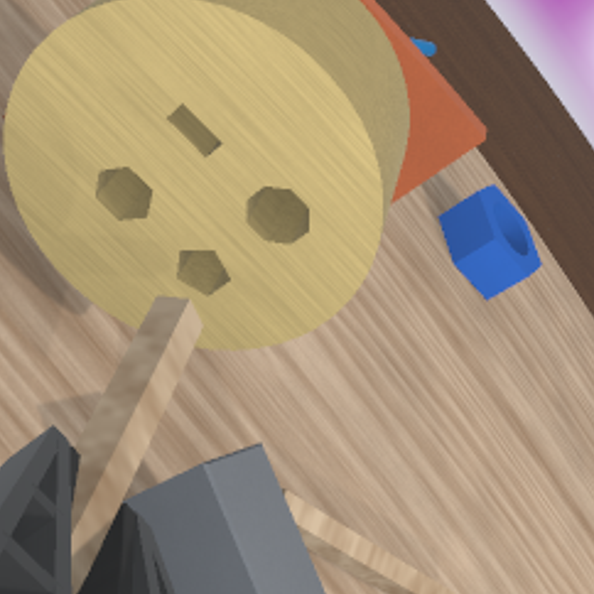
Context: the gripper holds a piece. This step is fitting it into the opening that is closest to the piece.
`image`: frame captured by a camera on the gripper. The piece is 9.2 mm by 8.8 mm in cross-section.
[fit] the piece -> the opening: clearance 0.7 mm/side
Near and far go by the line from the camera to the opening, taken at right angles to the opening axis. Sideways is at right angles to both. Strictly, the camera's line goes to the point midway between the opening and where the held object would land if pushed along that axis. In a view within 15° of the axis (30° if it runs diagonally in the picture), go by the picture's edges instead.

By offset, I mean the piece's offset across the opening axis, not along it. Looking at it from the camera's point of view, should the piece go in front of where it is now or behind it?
behind
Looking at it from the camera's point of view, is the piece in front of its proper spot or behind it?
front
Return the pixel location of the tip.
(176,315)
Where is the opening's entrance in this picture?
(201,271)
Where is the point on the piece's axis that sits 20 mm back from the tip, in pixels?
(135,396)
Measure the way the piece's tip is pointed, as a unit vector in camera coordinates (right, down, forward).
[0.32, -0.58, 0.75]
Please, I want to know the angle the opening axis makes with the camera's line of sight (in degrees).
40.2
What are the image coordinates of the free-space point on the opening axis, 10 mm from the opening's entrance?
(183,303)
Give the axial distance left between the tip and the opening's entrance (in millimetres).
16.0
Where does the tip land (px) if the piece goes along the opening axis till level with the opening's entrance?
(207,262)
